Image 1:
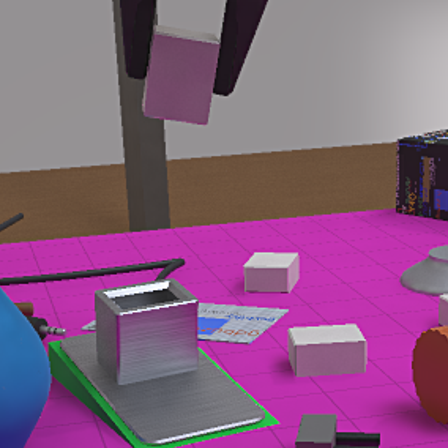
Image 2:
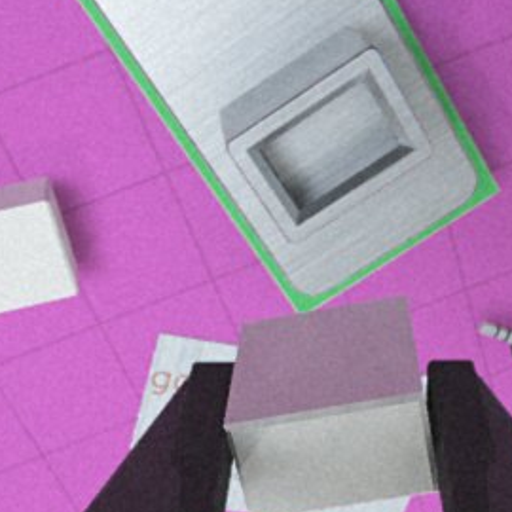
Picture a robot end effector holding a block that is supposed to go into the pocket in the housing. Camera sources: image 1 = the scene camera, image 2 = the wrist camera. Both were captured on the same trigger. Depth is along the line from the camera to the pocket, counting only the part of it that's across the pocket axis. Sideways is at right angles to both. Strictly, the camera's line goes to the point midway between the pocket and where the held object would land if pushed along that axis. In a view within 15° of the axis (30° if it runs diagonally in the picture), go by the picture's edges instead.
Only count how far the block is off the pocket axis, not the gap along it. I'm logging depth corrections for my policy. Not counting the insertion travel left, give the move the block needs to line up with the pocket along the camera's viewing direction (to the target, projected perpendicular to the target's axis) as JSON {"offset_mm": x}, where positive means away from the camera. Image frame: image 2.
{"offset_mm": -7.7}
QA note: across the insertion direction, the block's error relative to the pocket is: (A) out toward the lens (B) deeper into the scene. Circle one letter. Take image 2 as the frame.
B
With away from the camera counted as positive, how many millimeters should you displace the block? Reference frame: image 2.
-7.7 mm
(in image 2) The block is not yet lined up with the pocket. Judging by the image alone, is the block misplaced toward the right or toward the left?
Toward the left
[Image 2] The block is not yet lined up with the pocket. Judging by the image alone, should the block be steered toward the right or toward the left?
Toward the right
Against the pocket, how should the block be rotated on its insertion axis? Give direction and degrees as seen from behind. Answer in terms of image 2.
Anticlockwise 21°
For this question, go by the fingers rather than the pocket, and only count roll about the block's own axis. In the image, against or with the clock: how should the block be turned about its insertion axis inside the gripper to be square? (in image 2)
with the clock
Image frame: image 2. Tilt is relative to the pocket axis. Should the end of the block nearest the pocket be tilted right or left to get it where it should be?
left
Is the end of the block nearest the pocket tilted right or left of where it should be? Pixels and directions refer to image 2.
right
